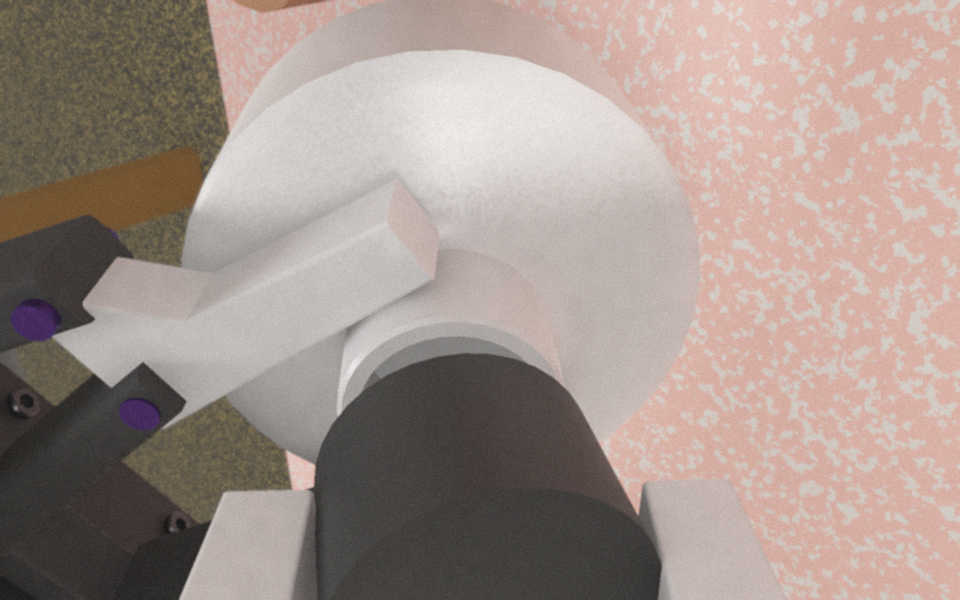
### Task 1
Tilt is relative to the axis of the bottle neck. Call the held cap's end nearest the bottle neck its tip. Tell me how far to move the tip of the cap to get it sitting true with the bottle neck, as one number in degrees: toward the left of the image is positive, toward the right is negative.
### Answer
-8°

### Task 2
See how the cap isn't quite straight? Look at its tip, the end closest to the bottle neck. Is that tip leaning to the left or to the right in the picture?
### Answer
Left

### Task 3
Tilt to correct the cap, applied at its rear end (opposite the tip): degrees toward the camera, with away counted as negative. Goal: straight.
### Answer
-4°

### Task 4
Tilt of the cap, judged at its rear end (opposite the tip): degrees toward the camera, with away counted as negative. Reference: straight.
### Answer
4°

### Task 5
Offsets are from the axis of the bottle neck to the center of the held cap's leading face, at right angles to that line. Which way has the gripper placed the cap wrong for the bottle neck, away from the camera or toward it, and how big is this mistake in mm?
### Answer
Away from the camera, 2.5 mm.

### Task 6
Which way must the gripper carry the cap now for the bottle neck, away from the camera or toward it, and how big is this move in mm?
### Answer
Toward the camera, 2.5 mm.

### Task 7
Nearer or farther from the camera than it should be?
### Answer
farther
